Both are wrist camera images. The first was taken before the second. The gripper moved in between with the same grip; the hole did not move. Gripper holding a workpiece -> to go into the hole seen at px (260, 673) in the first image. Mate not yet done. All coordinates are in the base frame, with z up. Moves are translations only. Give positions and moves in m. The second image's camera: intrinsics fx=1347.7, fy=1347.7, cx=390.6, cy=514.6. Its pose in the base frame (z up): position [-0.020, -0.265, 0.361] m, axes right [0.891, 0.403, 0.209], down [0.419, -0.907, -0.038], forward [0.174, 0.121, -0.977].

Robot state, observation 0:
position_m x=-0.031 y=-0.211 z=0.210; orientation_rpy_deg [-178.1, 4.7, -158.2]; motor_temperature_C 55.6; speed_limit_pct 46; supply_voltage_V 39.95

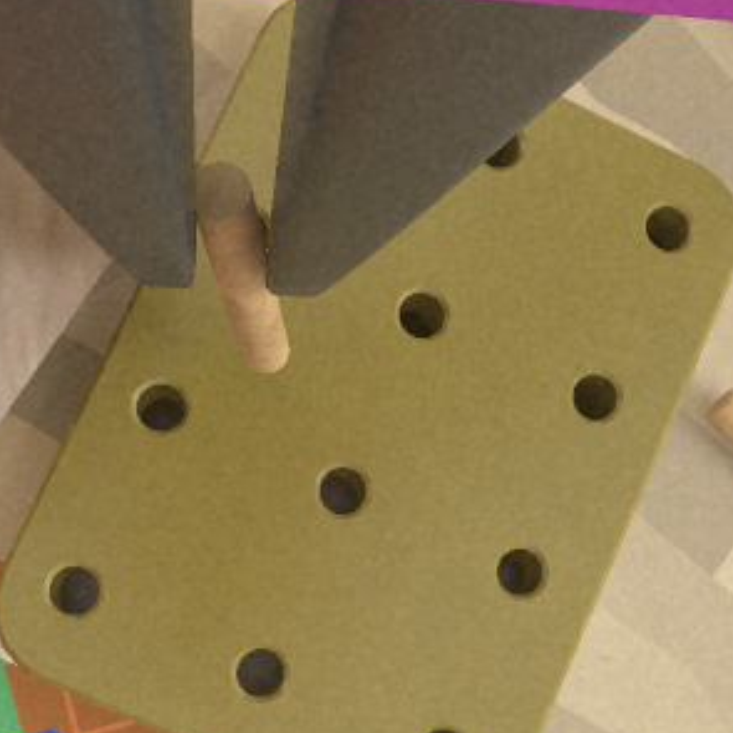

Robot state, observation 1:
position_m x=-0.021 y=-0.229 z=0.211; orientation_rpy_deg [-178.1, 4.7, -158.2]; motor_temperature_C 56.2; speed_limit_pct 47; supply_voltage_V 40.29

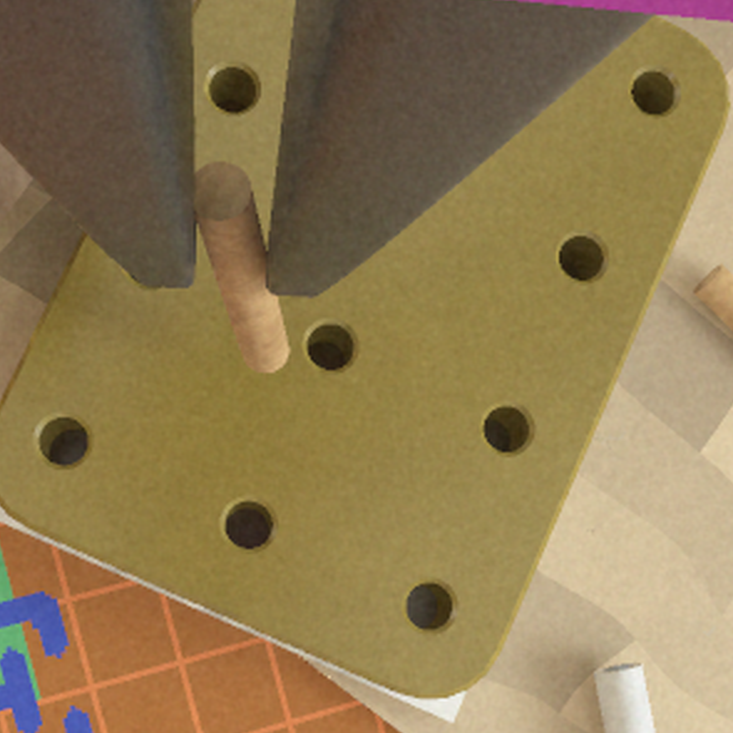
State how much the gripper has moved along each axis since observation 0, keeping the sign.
x=0.010 y=-0.018 z=0.001
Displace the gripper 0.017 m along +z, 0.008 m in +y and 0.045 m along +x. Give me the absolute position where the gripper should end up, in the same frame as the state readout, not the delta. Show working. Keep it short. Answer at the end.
Now at x=-0.021 y=-0.229 z=0.211
Move by x=0.045 y=0.008 z=0.017
x: -0.021 + 0.045 = 0.024
y: -0.229 + 0.008 = -0.221
z: 0.211 + 0.017 = 0.228
=> x=0.024 y=-0.221 z=0.228
